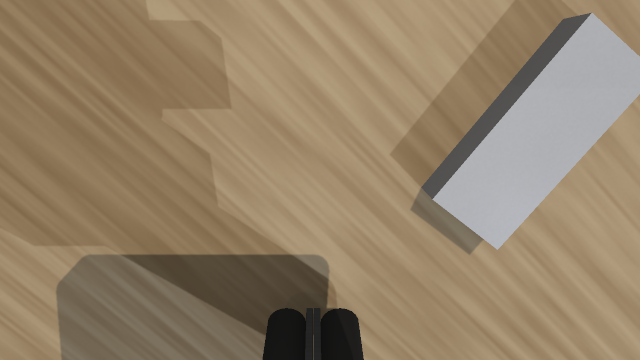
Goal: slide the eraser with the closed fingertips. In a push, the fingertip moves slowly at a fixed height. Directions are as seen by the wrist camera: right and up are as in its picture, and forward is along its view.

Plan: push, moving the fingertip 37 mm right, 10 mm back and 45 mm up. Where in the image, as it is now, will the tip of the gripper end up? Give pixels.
(460, 168)

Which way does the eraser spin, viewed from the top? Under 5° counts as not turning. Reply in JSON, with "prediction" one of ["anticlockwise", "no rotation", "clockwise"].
{"prediction": "clockwise"}

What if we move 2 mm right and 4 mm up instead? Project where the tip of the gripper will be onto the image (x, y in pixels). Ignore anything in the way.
(320, 320)

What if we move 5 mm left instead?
(294, 334)
